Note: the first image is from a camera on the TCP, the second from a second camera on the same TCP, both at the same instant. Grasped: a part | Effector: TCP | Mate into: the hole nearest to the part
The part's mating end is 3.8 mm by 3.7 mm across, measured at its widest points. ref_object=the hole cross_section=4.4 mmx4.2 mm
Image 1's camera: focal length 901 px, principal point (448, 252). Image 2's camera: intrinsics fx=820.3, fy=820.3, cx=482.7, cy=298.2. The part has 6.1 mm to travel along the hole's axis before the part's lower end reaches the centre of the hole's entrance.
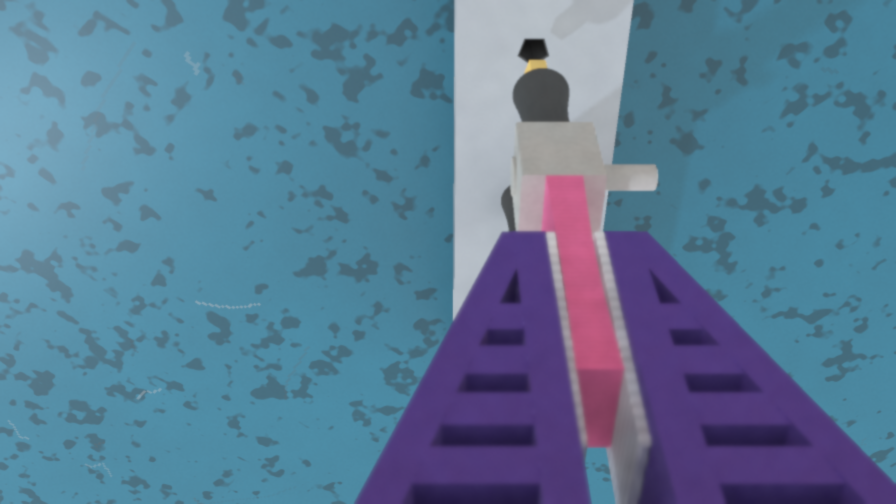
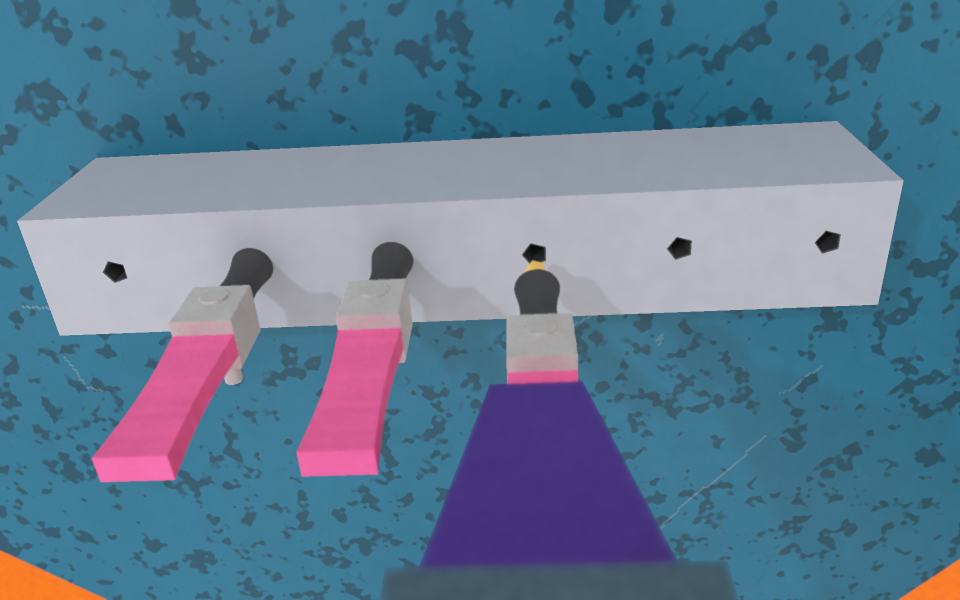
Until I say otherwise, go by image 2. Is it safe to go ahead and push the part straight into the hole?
Yes. It's lined up and straight, so slide it straight in.
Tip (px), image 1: (536, 69)
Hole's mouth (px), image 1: (533, 51)
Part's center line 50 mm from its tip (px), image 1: (573, 283)
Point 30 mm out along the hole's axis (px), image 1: (551, 153)
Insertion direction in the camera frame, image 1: [0.00, -0.62, 0.79]
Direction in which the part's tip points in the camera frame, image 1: [0.00, -0.62, 0.79]
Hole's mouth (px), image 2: (535, 254)
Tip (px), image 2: (535, 268)
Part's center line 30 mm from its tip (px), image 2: (541, 357)
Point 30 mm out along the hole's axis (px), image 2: (540, 336)
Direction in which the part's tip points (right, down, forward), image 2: [0.03, -0.50, 0.87]
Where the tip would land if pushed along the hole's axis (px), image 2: (535, 254)
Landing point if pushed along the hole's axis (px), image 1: (533, 51)

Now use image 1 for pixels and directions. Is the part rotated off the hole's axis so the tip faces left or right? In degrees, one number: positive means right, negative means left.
0
